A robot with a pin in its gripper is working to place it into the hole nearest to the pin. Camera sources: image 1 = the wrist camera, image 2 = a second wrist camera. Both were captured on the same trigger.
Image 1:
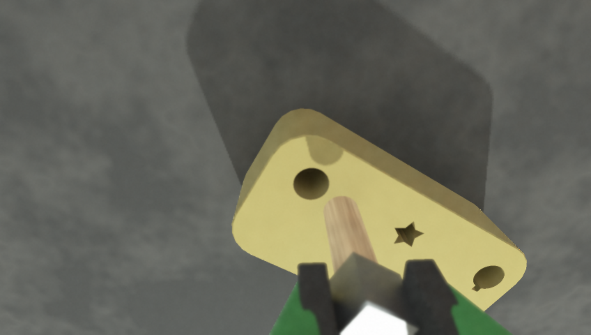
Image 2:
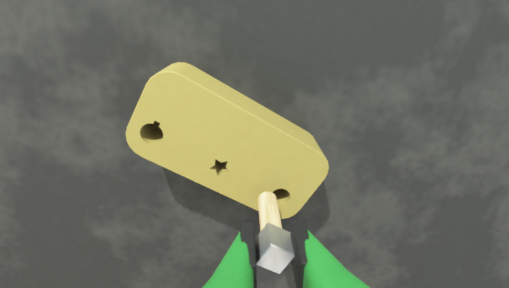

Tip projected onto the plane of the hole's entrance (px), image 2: (266, 190)
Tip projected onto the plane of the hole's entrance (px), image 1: (336, 196)
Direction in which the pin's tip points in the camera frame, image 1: [-0.02, -0.43, 0.90]
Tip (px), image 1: (340, 210)
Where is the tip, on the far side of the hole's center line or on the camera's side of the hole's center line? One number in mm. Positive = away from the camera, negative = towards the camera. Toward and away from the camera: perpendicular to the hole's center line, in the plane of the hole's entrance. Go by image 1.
6.0
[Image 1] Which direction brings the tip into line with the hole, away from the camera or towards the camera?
Towards
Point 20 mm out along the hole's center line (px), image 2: (285, 220)
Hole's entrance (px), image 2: (280, 197)
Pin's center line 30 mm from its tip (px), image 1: (362, 292)
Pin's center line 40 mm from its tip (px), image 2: (275, 260)
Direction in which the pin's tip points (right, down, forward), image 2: [-0.04, -0.41, 0.91]
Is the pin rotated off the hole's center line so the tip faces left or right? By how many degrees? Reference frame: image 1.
0 degrees
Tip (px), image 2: (267, 199)
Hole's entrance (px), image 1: (311, 184)
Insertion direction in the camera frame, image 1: [-0.02, -0.43, 0.90]
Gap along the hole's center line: 8.2 mm
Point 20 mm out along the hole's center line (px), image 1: (316, 222)
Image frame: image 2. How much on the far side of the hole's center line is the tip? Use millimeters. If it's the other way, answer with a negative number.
-5.7
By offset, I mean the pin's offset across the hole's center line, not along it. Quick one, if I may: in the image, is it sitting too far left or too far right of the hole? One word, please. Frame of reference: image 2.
left
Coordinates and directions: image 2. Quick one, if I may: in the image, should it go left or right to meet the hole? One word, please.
right
